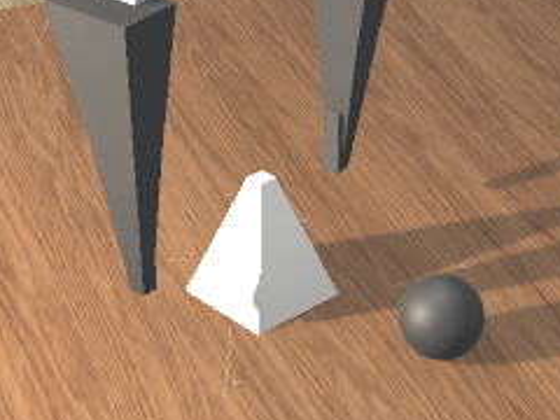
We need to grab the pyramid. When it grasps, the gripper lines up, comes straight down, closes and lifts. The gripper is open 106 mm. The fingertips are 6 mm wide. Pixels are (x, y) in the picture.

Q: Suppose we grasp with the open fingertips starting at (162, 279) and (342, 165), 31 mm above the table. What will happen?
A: It's held firmly, and lifts cleanly.
